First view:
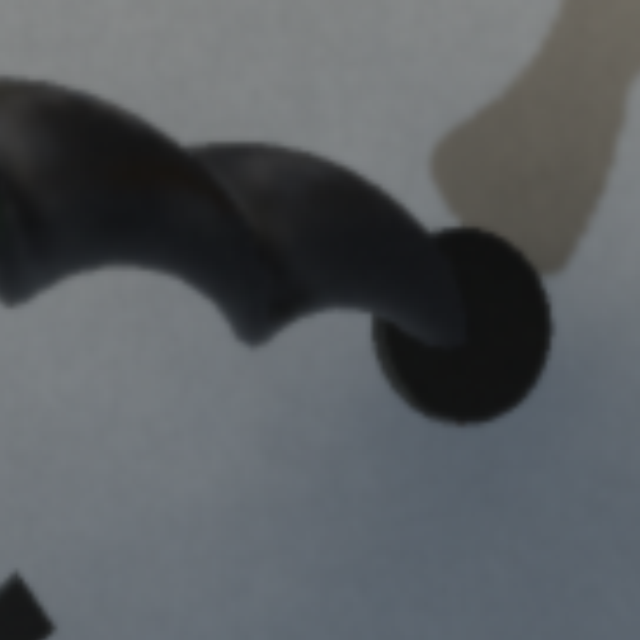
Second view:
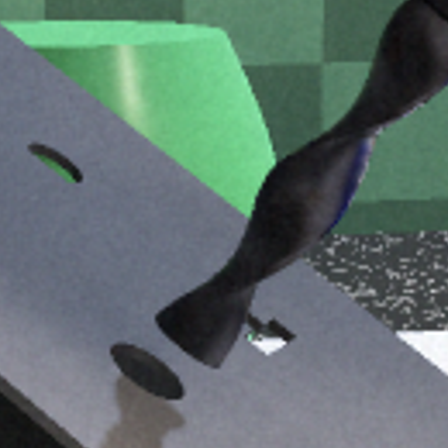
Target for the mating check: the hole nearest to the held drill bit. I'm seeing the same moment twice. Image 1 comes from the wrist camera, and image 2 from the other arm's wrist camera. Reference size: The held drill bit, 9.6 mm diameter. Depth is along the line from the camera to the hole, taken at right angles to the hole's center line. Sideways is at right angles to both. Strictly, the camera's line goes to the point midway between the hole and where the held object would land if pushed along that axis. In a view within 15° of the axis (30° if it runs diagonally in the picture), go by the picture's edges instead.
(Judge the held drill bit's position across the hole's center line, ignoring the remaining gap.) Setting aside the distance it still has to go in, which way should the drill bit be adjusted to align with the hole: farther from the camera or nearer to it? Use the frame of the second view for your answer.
Farther
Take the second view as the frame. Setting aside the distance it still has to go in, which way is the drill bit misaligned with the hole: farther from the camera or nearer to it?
Nearer
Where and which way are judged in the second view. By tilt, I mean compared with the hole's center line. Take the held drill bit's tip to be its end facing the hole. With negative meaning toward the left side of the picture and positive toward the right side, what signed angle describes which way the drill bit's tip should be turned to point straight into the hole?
+3°
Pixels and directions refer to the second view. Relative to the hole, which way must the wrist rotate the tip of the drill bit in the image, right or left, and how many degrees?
Right, 3 degrees
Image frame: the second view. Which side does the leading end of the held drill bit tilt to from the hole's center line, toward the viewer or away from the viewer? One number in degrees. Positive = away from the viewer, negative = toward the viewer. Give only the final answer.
7
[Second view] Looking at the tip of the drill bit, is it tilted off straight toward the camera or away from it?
Away
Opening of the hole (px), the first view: (461, 326)
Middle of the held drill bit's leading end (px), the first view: (404, 277)
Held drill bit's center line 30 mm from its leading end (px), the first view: (141, 219)
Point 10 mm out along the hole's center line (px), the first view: (378, 335)
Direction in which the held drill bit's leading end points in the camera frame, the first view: [0.30, 0.12, 0.95]
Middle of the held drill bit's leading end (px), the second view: (186, 342)
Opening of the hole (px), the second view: (147, 371)
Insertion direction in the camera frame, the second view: [-0.48, 0.79, 0.37]
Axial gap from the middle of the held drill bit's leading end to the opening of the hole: 6.9 mm
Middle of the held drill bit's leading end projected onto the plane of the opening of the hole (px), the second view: (155, 385)
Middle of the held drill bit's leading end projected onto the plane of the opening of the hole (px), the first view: (461, 271)
